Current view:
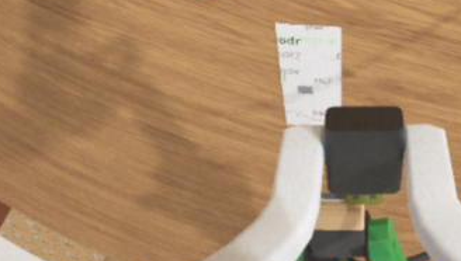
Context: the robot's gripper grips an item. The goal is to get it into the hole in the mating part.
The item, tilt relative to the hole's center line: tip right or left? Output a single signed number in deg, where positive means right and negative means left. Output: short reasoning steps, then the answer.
Tip at (364, 200)
20 mm back along its center line: (364, 142)
If it were straight, that would be at (361, 143)
The difference has a component of 3.0 px right
At about 5.32 px/mm, that's 3.0 / 5.32 = 0.6 mm
Its rear end leans asin(0.6 / 20) = 2° that way, so its tip points left
Answer: -2
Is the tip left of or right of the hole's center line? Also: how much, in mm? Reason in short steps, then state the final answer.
Tip at (364, 200), hole at (332, 198)
Gap along the axis ≈ 0.9 mm
Pushed straight in, it lands at (364, 203)
Its miss has a component of 31.4 px right
Scale that way ≈ 4.52 px/mm
Offset = 31.4 / 4.52 = 6.9 mm
Answer: Right, 6.9 mm
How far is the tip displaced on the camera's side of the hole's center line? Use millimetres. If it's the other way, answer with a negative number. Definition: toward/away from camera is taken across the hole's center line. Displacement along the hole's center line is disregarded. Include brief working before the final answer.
Tip at (364, 200), hole at (332, 198)
Gap along the axis ≈ 0.9 mm
Pushed straight in, it lands at (364, 203)
Its miss has a component of 7.3 px towards the camera
Scale that way ≈ 3.58 px/mm
Offset = 7.3 / 3.58 = 2.0 mm
Answer: 2.0
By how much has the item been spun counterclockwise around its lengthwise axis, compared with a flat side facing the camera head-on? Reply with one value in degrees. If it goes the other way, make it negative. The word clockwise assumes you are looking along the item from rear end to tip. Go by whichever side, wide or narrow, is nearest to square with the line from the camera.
1
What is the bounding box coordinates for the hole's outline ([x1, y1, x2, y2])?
[312, 193, 351, 203]
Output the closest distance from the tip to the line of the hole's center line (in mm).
7.2 mm
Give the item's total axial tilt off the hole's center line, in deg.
2 deg
